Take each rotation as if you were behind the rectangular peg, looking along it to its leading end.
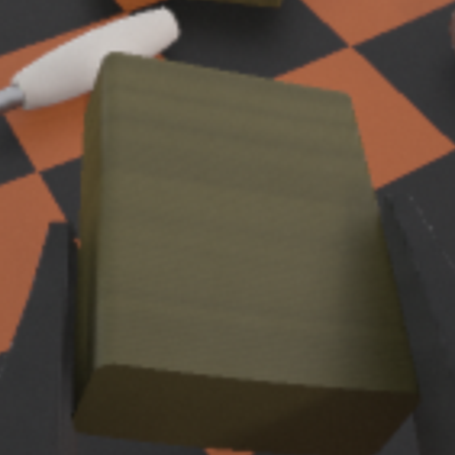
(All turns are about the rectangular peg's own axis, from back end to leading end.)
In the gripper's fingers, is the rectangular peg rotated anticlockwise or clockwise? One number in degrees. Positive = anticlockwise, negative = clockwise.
-18.2
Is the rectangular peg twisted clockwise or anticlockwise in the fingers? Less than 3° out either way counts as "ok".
Clockwise
